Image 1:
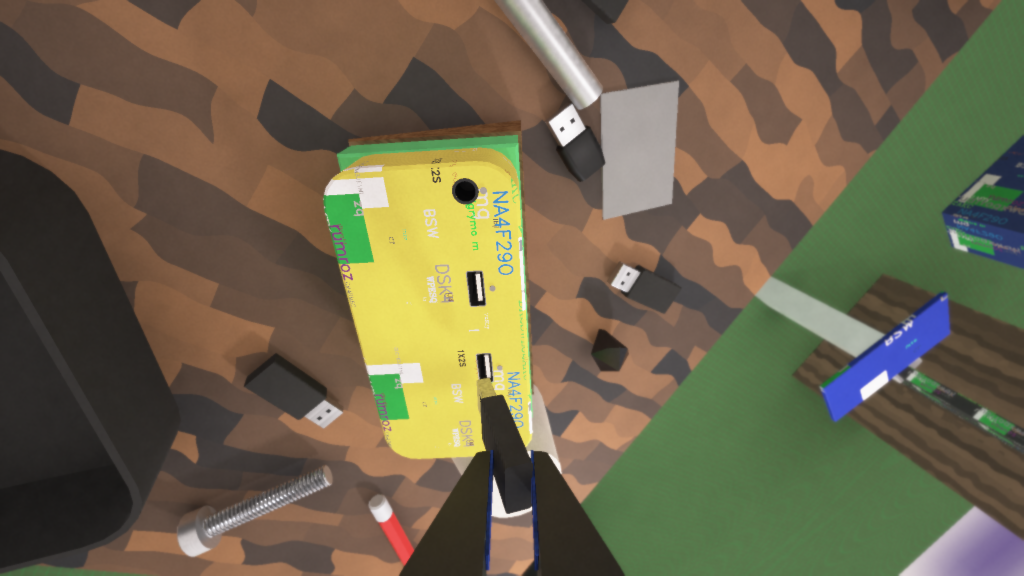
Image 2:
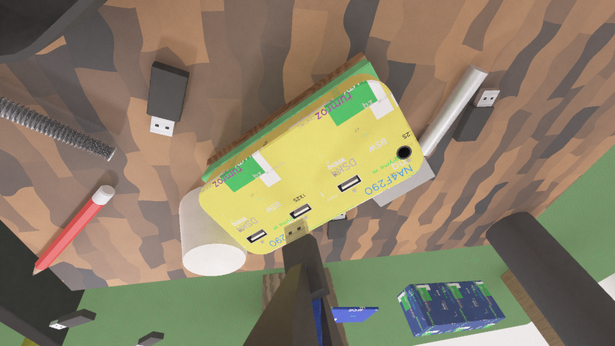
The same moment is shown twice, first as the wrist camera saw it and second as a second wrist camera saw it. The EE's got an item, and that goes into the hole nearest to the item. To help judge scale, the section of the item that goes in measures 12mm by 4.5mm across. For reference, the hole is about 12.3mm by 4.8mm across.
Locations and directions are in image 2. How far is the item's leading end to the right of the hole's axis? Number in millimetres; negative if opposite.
-3
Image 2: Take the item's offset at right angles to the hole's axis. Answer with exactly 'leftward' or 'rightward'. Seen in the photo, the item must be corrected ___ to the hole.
rightward
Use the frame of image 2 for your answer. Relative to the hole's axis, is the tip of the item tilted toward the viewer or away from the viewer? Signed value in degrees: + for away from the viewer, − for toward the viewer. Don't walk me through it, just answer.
-12
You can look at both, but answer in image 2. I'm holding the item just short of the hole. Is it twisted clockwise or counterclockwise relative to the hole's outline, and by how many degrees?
Clockwise, 3 degrees.
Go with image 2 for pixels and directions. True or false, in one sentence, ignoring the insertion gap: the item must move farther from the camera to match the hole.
False, it must not move farther from the camera.
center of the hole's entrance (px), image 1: (485, 368)
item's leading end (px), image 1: (483, 392)
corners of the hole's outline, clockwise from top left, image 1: (476, 354), (490, 353), (493, 381), (479, 382)
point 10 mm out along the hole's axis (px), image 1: (483, 387)
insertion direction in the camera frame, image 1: [0.00, -0.47, 0.88]
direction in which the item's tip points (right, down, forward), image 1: [-0.28, -0.41, 0.87]
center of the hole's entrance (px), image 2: (300, 211)
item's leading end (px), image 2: (295, 224)
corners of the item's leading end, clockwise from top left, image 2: (283, 227), (302, 217), (306, 221), (287, 231)
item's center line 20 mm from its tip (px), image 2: (301, 256)
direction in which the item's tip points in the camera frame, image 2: [-0.19, -0.64, 0.74]
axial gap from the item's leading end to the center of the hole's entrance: 9 mm
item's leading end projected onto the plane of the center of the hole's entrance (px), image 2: (295, 213)
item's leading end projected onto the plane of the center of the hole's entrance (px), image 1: (485, 375)
